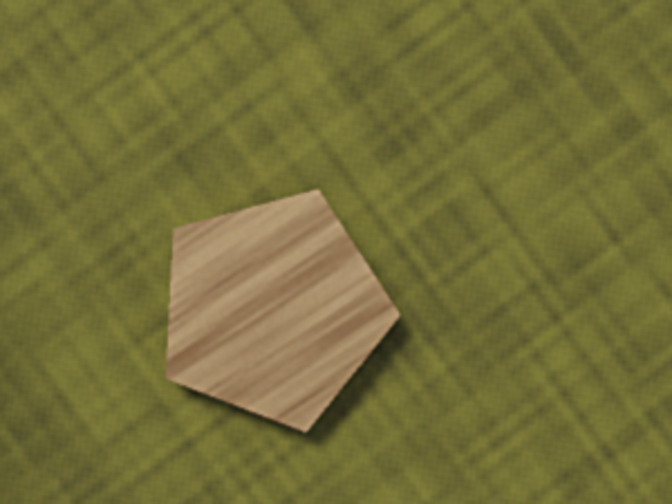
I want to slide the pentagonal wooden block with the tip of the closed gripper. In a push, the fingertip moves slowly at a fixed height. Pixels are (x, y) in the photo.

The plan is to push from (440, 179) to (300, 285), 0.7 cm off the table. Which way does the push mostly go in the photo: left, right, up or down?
left

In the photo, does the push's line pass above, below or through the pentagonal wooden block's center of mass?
Through it

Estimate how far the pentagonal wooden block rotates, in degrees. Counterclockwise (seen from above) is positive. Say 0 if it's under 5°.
0
